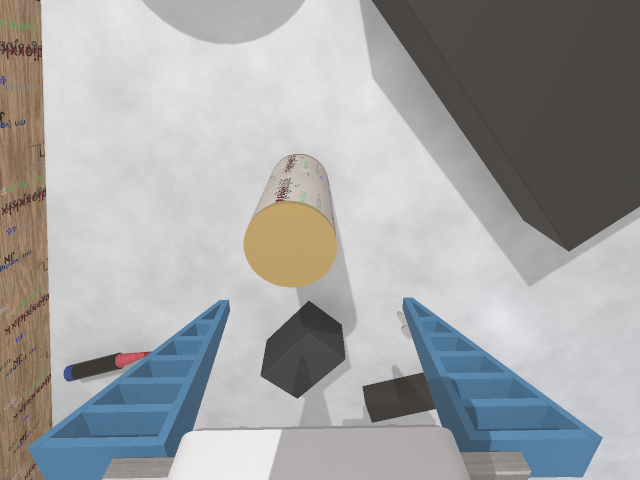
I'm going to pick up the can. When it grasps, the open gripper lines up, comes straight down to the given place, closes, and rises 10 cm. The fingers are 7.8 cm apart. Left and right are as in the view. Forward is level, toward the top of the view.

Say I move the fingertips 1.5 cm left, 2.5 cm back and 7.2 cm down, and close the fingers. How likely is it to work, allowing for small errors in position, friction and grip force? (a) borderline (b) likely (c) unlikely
c
